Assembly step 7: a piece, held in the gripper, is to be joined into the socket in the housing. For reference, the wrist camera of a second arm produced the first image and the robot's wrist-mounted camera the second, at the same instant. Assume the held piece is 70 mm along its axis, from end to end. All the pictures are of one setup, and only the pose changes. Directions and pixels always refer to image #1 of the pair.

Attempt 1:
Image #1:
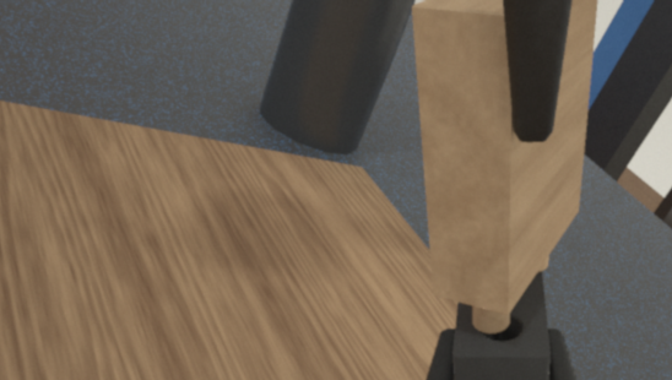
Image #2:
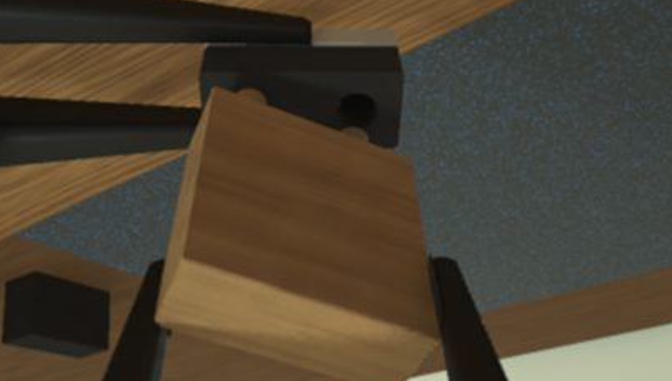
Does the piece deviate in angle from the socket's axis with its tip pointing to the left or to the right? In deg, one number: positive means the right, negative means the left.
0

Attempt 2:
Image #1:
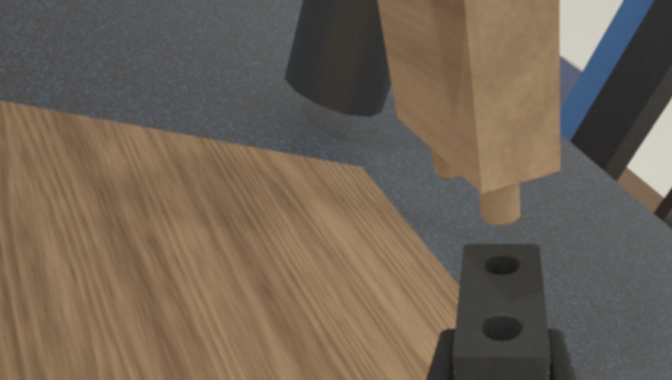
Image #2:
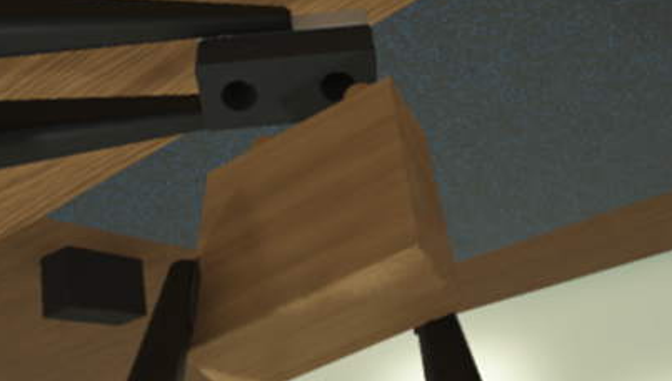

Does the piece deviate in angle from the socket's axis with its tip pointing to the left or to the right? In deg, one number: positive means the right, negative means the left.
+4

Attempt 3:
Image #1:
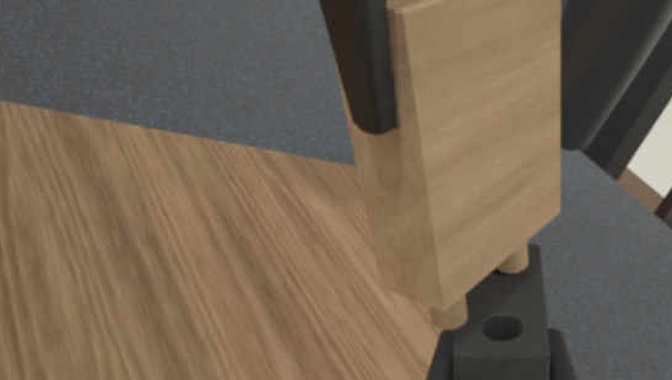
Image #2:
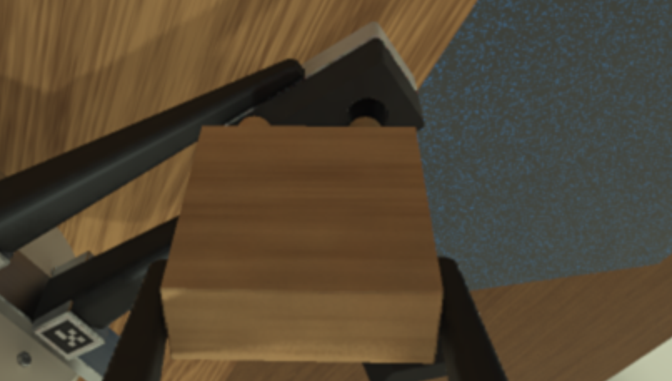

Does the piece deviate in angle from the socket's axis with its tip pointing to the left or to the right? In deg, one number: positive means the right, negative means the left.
+3

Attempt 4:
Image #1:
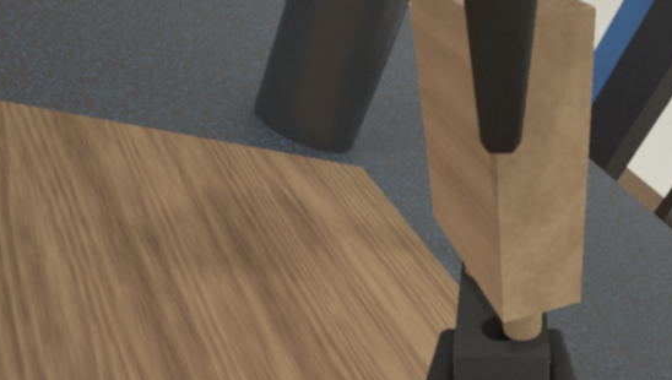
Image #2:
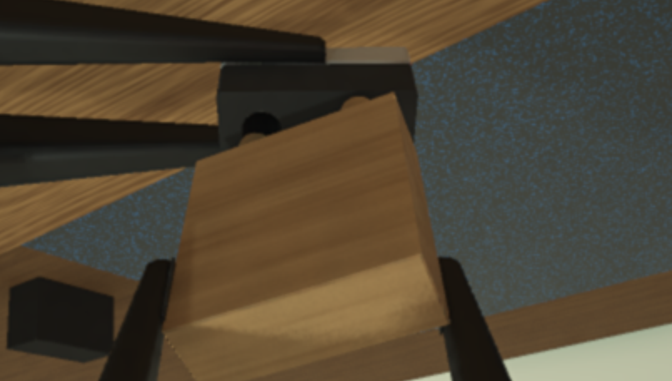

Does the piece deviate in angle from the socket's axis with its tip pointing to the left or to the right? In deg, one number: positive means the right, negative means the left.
+2

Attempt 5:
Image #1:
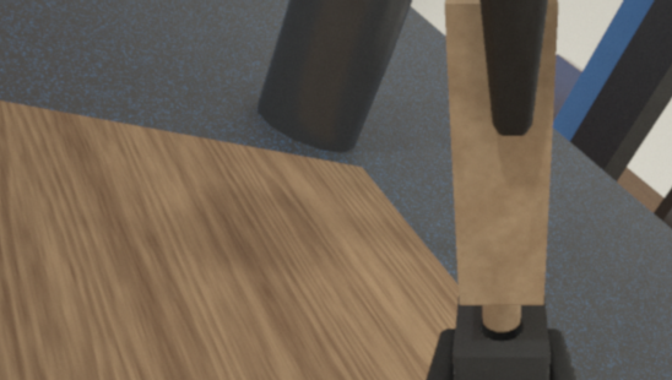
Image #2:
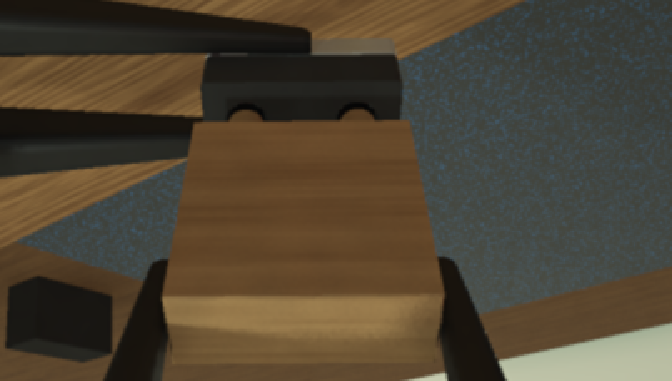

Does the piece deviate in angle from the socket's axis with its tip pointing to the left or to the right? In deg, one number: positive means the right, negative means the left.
0
